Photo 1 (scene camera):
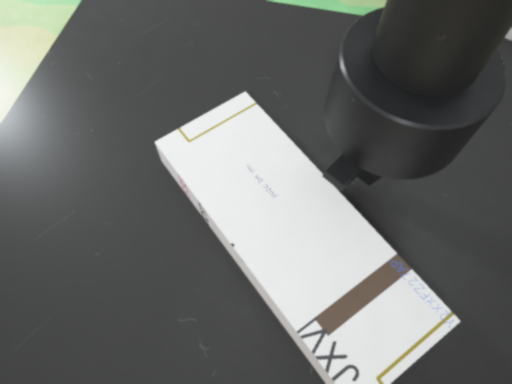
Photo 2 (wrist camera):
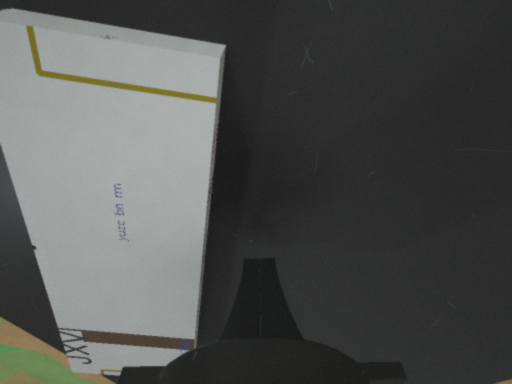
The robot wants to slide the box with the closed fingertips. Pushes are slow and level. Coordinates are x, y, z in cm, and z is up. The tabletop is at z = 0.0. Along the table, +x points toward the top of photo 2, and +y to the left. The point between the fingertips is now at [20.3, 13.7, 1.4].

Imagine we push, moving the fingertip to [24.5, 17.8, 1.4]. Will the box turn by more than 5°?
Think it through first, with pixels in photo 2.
The push goes from [259, 267] to [156, 192].
In photo 2, it goes mostly left.
The center of mass is at [128, 251]. Projected to the push's height, it's at [126, 255].
The push's line passes above the center of mass.
Pushing left, above the center of mass, turns it counterclockwise.
Answer: Yes

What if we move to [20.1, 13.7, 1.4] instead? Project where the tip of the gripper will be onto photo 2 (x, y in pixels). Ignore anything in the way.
[259, 270]

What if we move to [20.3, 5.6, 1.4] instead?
[432, 265]

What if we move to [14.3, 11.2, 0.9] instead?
[300, 331]

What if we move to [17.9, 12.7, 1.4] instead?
[278, 300]

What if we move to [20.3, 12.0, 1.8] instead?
[296, 274]
